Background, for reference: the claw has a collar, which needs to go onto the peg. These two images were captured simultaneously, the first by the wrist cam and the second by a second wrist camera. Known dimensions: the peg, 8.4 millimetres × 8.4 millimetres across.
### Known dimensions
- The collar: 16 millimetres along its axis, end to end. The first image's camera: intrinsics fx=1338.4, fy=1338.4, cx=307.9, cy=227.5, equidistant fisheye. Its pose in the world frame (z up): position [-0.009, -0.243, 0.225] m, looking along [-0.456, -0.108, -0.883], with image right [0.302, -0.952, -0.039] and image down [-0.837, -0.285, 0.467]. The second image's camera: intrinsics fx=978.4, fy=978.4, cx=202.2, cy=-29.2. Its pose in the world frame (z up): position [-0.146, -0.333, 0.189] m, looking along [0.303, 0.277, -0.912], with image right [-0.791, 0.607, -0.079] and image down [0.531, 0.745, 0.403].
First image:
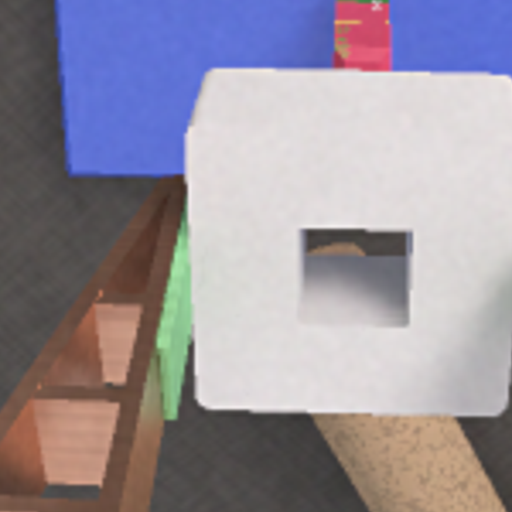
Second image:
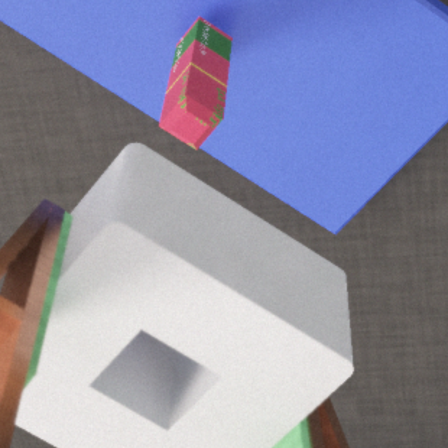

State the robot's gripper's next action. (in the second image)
It's lined up and straight, so push it straight on.
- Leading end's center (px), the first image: x=356, y=210
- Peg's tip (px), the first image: x=361, y=77
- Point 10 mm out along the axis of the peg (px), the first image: x=361, y=103
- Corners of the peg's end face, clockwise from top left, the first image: x=345, y=61, x=379, y=62, x=378, y=93, x=344, y=93
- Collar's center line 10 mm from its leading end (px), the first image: x=355, y=250
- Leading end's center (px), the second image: x=169, y=288
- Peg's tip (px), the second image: x=190, y=127
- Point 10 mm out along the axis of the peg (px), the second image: x=184, y=160
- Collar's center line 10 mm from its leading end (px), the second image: x=160, y=343
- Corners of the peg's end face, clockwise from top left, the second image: x=186, y=110, x=209, y=125, x=193, y=144, x=170, y=129
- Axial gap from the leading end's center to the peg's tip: 41.2 mm
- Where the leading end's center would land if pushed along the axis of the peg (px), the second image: x=194, y=126
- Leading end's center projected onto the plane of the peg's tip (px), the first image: x=358, y=82
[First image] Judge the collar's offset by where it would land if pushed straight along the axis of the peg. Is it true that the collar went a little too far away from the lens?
Yes
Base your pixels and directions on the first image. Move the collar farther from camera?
No
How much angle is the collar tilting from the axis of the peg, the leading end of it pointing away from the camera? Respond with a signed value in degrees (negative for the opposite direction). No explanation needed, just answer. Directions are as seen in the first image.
0
